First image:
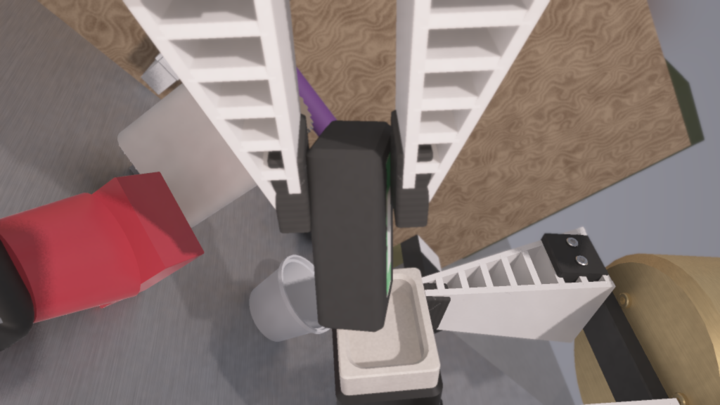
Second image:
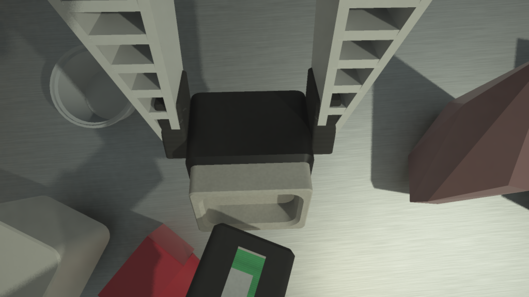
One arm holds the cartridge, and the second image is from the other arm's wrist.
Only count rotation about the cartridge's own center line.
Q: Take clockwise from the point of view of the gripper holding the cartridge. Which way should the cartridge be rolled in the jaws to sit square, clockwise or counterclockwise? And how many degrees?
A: Counterclockwise, 11 degrees

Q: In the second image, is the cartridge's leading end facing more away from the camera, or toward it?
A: Away
